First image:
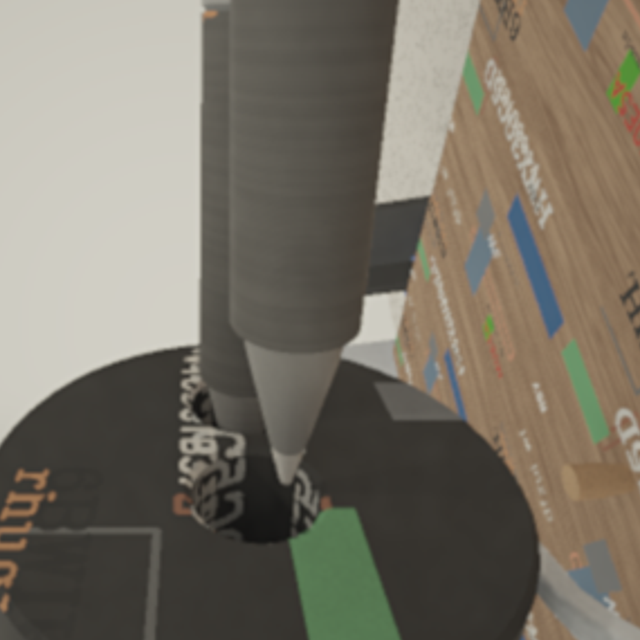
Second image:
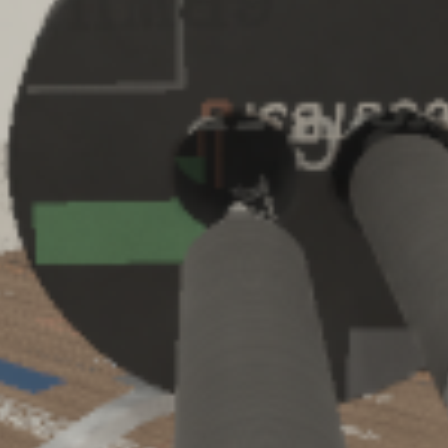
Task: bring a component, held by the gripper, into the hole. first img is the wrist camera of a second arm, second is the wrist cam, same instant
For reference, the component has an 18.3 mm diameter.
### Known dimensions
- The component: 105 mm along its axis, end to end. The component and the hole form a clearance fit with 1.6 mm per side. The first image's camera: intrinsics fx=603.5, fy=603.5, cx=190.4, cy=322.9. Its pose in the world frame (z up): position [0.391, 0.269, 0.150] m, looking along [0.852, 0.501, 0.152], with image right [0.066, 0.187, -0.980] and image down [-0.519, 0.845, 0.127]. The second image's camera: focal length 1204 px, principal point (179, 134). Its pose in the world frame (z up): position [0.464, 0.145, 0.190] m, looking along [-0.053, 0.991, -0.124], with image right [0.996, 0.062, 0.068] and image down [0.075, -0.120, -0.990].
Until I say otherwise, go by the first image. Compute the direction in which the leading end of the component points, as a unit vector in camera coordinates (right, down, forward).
[0.03, 0.88, 0.47]

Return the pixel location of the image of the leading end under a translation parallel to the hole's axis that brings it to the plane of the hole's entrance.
(285, 488)

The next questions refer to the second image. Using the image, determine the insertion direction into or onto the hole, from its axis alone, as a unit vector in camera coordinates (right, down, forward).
[-0.03, -0.30, 0.95]

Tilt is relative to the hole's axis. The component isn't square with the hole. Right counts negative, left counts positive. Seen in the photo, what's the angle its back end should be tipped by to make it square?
-2°

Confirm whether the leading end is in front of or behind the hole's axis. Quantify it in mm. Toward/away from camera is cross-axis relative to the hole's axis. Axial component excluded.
4.9 mm behind

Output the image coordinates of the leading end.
(238, 208)

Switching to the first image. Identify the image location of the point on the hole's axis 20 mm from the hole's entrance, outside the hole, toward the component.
(261, 385)

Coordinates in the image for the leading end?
(286, 479)

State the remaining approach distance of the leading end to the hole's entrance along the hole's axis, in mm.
1.8 mm

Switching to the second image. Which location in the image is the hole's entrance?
(236, 176)

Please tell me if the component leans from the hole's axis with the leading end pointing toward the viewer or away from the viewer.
Away

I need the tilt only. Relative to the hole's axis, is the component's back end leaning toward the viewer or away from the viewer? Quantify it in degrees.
2° toward

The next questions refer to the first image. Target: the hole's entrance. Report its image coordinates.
(255, 489)

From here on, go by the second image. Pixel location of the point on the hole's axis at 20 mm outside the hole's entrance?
(246, 221)

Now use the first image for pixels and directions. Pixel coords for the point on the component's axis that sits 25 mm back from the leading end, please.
(293, 349)

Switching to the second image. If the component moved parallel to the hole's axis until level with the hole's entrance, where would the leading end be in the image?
(237, 204)

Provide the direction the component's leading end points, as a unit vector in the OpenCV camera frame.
[0.02, -0.27, 0.96]
